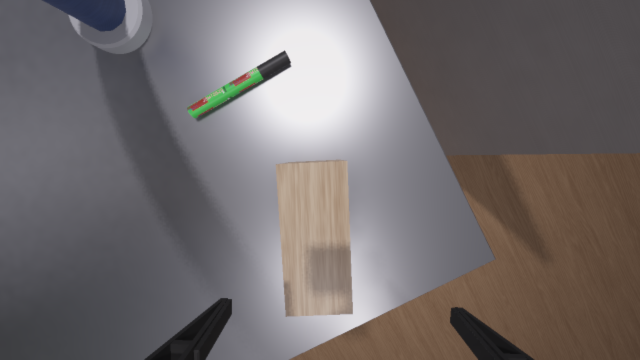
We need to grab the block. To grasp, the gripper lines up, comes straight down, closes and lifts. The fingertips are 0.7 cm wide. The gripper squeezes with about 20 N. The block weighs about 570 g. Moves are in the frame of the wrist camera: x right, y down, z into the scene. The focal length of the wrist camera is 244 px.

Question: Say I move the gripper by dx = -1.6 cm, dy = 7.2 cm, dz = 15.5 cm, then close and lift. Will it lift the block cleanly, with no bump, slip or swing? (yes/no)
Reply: no

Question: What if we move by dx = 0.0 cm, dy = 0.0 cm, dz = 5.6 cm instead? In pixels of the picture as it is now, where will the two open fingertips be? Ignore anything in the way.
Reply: (262, 262) and (405, 268)

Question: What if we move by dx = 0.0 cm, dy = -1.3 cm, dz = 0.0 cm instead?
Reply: (232, 275) and (449, 284)

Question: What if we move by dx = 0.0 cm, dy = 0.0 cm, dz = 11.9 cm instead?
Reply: (278, 240) and (382, 243)

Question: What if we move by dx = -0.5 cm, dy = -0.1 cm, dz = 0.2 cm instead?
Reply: (222, 302) and (436, 311)

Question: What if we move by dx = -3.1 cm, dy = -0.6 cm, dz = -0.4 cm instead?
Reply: (157, 296) and (382, 305)

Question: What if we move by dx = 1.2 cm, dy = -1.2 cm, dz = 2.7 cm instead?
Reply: (271, 259) and (444, 265)

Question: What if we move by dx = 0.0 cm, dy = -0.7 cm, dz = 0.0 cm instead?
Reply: (232, 290) and (449, 299)
